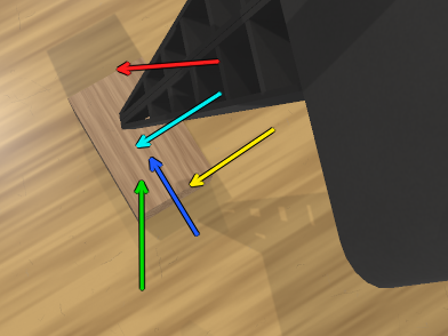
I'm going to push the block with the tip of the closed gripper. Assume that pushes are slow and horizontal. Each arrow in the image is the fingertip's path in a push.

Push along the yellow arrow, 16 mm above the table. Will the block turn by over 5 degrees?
Yes
